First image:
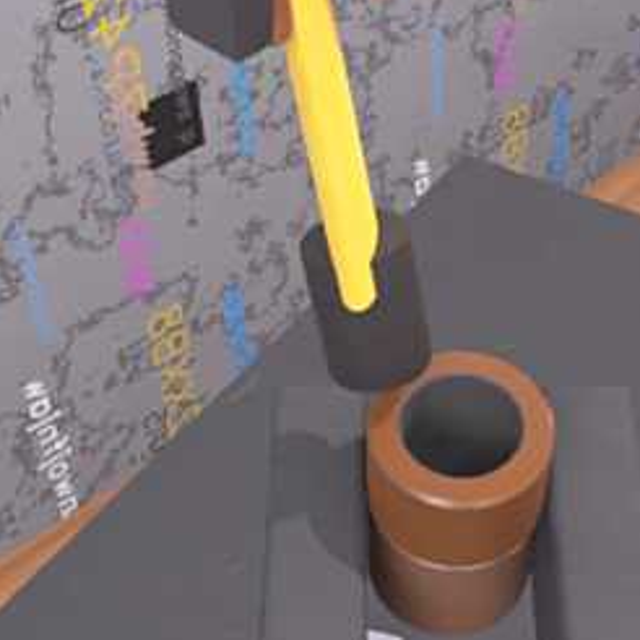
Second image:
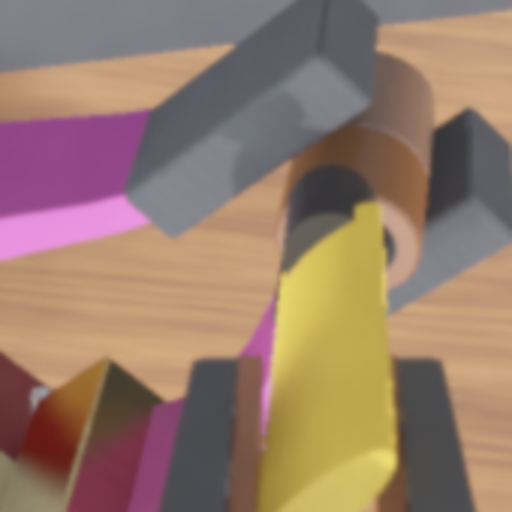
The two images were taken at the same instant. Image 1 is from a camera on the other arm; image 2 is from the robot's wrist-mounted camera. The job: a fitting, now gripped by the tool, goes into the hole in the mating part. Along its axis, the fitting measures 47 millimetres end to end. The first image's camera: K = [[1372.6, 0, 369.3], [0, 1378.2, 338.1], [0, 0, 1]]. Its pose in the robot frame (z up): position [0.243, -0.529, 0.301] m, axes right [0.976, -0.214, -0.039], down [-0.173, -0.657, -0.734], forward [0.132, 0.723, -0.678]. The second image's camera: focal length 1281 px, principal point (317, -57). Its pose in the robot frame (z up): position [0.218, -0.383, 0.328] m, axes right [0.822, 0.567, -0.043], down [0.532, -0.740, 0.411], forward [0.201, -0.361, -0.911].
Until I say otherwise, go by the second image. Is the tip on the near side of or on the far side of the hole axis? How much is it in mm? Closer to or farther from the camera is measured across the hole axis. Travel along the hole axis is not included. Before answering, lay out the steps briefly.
The second image: tip at (332, 204), hole at (346, 245)
The first image: tip at (381, 363), hole at (460, 424)
Let g be the gap along the axis, d the offset away from the second image's camera, and s the offset to the right in the second image
s ≈ -2.2 mm
In the second image it looks -3.7 mm out along the axis: 0.72 g + 0.69 d + 0.01 s = -3.7
In the first image it looks 4.4 mm out along the axis: 0.56 g - 0.57 d + 0.6 s = 4.4
Solving: g = 2.3 mm, d = -7.8 mm
So: 7.8 mm to the near side

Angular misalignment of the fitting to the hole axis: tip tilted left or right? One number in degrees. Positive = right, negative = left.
-4

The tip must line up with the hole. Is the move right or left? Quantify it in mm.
2.2 mm right

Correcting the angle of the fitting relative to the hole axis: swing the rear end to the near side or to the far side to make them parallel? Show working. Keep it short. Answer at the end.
If it were straight, the fitting would be seen about 45° from end-on
It's seen about 24° from end-on
Its rear end leans 45 - 24 = 21° to the near side, so its tip points to the far side
So: far side
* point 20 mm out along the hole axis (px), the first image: (475, 265)
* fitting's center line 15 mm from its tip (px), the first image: (346, 204)
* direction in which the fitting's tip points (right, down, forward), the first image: [0.18, 0.82, 0.54]
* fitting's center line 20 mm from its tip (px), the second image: (329, 301)
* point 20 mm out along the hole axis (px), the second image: (319, 405)
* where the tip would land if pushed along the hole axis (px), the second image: (335, 188)
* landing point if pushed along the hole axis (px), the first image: (380, 379)
